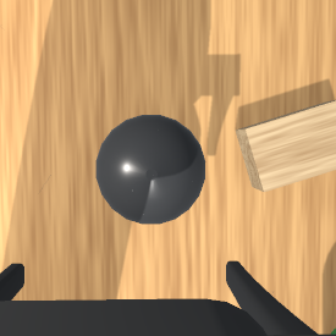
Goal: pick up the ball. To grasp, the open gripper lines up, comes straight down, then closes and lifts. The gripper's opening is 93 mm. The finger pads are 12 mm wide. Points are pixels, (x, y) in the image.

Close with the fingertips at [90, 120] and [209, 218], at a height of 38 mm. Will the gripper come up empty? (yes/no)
no
